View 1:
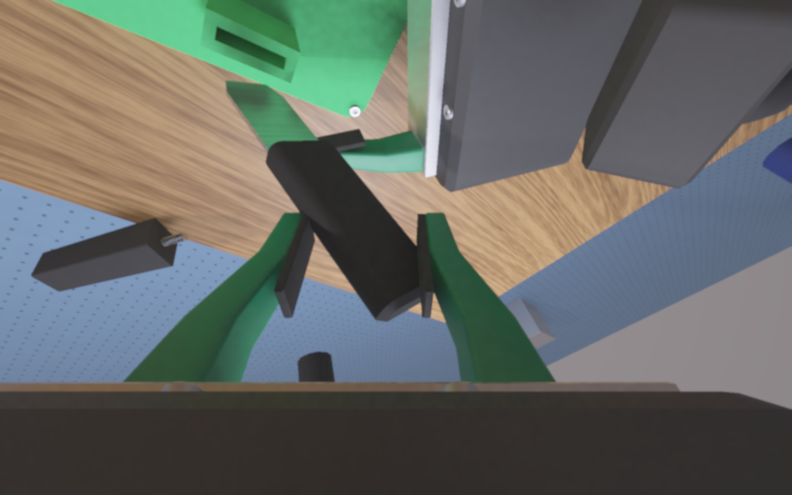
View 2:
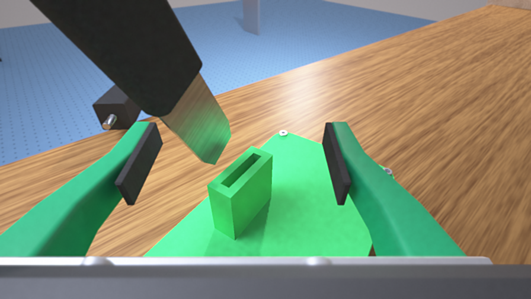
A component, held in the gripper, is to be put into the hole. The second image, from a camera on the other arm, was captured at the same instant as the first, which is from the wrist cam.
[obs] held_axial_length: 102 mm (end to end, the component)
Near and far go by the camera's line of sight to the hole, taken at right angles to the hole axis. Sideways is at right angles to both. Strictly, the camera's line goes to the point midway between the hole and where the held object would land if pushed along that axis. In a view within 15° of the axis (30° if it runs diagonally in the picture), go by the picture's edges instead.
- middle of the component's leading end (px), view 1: (246, 83)
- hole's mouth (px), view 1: (252, 49)
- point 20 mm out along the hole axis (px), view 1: (252, 71)
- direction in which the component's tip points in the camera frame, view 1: [-0.59, -0.74, 0.32]
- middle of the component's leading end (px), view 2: (222, 150)
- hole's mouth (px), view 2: (242, 168)
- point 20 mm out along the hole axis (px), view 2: (240, 131)
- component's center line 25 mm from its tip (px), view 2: (196, 115)
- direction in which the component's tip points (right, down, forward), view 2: [0.23, 0.49, 0.84]
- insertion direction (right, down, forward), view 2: [-0.02, 0.78, 0.62]
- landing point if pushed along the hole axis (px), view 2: (223, 160)
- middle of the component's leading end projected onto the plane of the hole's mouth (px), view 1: (246, 76)
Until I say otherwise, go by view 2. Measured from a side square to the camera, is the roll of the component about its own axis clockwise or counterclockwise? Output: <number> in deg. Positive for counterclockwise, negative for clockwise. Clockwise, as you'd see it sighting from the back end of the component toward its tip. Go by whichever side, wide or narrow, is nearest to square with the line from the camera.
29
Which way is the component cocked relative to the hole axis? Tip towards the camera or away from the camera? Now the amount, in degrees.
19 degrees away
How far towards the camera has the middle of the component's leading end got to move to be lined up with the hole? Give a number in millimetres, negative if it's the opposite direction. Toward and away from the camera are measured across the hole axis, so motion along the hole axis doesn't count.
6.6
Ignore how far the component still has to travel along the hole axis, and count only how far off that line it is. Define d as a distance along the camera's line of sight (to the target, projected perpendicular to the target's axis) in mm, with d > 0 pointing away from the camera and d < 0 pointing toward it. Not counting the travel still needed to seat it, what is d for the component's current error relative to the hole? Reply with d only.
6.6
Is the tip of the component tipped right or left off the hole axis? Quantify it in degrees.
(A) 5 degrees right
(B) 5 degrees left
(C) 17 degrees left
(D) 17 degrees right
D
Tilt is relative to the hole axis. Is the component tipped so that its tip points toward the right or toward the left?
Its tip points toward the right.
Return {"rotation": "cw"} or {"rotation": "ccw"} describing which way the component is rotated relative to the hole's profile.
{"rotation": "ccw"}
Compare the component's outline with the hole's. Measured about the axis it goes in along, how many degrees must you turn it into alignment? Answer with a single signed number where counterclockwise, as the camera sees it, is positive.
-5 degrees
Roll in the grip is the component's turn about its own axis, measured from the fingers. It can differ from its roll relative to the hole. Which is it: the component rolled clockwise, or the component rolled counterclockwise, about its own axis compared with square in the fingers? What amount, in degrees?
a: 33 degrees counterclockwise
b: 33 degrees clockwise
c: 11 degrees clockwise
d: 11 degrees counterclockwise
b
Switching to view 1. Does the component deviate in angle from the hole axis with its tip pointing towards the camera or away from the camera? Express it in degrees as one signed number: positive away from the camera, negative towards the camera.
-6
